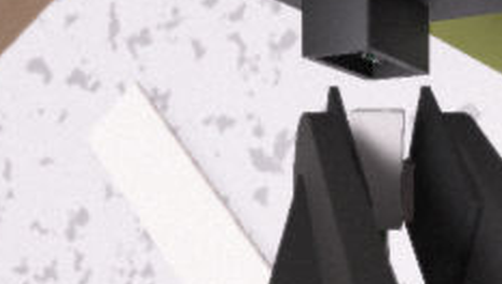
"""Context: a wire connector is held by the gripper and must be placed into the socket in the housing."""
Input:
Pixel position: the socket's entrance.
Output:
(369, 66)

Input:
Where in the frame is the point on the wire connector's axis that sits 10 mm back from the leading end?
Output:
(376, 186)

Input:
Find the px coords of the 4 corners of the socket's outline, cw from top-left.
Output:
(314, 57), (365, 51), (419, 74), (372, 79)

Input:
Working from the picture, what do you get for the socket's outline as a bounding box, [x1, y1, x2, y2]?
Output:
[314, 51, 419, 79]

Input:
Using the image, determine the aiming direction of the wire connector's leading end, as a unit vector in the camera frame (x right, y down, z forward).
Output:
[0.00, -1.00, -0.09]

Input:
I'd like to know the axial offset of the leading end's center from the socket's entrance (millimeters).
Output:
6.5 mm

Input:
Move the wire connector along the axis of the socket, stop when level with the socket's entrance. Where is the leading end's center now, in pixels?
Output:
(377, 59)

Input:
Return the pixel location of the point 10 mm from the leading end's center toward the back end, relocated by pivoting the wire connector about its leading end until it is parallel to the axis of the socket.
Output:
(379, 186)

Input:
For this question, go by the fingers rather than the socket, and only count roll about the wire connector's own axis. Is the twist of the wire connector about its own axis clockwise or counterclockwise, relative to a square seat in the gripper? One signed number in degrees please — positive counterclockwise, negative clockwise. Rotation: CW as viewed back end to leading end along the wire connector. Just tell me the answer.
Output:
+15

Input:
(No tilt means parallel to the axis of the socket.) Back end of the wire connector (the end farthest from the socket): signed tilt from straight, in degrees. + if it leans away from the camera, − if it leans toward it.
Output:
9°

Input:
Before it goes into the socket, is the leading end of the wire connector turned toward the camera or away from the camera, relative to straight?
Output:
toward

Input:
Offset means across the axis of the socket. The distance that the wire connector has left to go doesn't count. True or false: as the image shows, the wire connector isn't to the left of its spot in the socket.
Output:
True

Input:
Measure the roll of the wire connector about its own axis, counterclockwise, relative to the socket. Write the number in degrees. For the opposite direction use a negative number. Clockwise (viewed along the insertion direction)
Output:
-19

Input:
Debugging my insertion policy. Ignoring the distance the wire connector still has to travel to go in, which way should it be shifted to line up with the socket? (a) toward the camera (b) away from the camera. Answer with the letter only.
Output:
b

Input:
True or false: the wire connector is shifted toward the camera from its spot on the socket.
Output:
True
